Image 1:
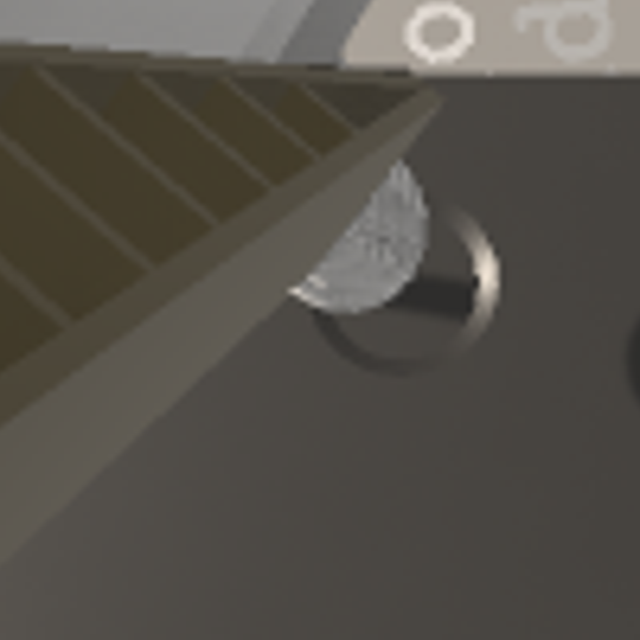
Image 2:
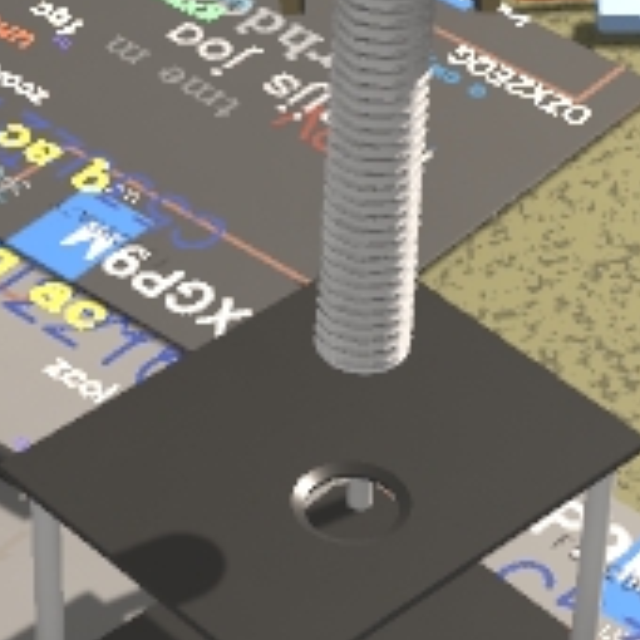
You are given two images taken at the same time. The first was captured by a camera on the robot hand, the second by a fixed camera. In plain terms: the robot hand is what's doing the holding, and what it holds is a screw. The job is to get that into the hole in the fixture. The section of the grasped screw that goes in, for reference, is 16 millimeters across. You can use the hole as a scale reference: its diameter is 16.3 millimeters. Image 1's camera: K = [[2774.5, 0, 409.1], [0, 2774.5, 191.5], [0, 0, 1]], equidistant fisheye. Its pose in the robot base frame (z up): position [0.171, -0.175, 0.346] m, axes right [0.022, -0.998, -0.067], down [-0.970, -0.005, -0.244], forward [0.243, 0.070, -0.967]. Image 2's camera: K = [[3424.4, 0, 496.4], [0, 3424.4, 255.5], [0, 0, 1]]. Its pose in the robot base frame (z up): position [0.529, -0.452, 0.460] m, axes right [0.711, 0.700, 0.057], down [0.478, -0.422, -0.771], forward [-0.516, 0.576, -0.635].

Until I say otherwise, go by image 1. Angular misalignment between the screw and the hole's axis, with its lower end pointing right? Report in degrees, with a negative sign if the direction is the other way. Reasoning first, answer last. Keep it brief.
Lower end at (346, 232)
50 mm back along its center line: (253, 101)
If it were straight, that would be at (289, 83)
The difference has a component of 36.0 px left
At about 12.84 px/mm, that's 36.0 / 12.84 = 2.8 mm
Its tail end leans asin(2.8 / 50) = 3° that way, so its lower end points right
So: 3

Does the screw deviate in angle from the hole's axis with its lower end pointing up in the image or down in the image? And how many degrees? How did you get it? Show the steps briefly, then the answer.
Lower end at (346, 232)
50 mm back along its center line: (253, 101)
If it were straight, that would be at (289, 83)
The difference has a component of 17.1 px down in the image
At about 12.41 px/mm, that's 17.1 / 12.41 = 1.4 mm
Its tail end leans asin(1.4 / 50) = 2° that way, so its lower end points up in the image
So: Up, 2°

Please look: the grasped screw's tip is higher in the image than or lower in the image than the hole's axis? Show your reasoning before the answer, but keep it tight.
Lower end at (346, 232), hole at (402, 282)
Gap along the axis ≈ 31.8 mm
Pushed straight in, it lands at (373, 301)
Its miss has a component of 18.4 px down in the image
Scale that way ≈ 9.23 px/mm
Offset = 18.4 / 9.23 = 2.0 mm
So: Lower

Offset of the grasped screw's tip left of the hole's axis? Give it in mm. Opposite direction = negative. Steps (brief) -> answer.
Lower end at (346, 232), hole at (402, 282)
Gap along the axis ≈ 31.8 mm
Pushed straight in, it lands at (373, 301)
Its miss has a component of 28.8 px left
Scale that way ≈ 9.42 px/mm
Offset = 28.8 / 9.42 = 3.1 mm
So: 3.1
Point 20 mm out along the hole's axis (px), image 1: (388, 239)
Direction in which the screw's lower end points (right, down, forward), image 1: [0.12, 0.22, 0.97]
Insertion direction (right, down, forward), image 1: [0.07, 0.24, 0.97]
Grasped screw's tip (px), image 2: (362, 346)
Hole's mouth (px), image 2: (351, 502)
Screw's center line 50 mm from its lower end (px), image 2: (379, 92)
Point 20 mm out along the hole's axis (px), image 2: (355, 414)
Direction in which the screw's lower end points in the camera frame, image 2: [-0.08, 0.81, 0.59]
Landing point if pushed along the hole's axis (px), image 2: (356, 487)

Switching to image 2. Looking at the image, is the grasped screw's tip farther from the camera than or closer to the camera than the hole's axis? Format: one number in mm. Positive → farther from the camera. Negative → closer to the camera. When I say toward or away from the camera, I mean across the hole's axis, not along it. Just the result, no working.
3.6
